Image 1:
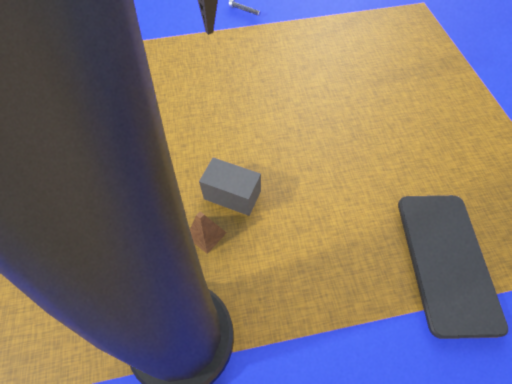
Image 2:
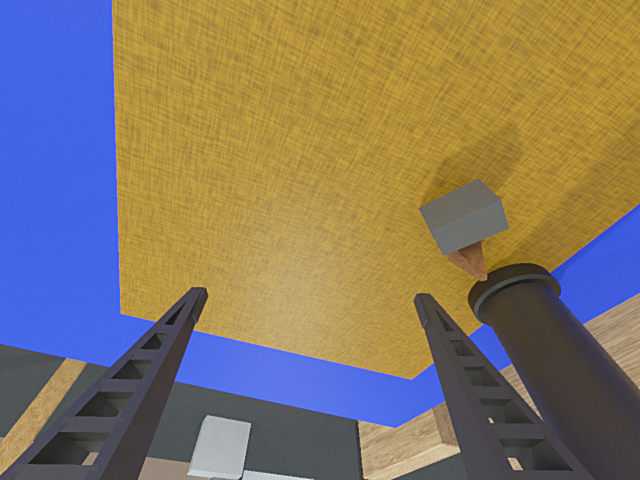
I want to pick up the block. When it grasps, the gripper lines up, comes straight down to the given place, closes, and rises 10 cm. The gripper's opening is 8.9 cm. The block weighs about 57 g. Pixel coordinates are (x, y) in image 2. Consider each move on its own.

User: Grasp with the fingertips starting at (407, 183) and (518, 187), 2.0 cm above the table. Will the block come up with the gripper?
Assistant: No.

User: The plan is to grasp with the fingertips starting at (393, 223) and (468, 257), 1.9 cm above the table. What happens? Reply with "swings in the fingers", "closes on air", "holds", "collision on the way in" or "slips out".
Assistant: collision on the way in

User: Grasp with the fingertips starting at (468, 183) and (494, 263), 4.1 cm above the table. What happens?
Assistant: The fingers miss it, and close on air.

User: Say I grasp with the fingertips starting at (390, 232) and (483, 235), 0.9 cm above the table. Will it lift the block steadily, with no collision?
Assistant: No

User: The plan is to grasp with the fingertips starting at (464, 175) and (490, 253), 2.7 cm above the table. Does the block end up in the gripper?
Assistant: Yes.

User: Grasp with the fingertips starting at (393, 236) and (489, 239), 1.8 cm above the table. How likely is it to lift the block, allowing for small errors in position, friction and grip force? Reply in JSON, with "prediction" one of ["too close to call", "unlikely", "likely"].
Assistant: {"prediction": "unlikely"}

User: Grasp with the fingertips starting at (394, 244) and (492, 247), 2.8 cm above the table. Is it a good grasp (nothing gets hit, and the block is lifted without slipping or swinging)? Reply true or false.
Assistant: false
